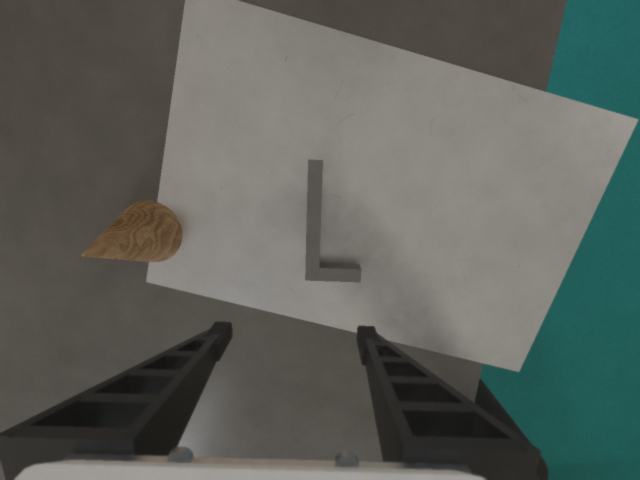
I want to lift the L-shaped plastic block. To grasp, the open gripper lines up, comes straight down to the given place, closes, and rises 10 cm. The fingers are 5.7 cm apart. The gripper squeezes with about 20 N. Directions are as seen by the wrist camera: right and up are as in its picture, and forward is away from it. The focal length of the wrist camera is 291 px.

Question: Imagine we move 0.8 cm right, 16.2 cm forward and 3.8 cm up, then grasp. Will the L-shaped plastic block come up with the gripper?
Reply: Yes

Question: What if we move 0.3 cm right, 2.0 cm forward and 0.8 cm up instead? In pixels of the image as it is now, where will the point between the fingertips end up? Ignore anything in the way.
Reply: [304, 304]

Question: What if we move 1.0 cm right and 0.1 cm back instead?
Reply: [317, 332]

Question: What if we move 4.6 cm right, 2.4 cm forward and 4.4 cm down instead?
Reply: [383, 398]

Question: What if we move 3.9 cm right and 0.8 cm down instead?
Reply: [380, 348]

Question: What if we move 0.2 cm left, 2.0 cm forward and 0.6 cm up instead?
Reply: [294, 307]

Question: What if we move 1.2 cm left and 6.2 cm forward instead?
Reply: [285, 302]

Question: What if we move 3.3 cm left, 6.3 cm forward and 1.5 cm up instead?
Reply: [253, 280]

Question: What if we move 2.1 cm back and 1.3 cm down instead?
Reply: [289, 381]
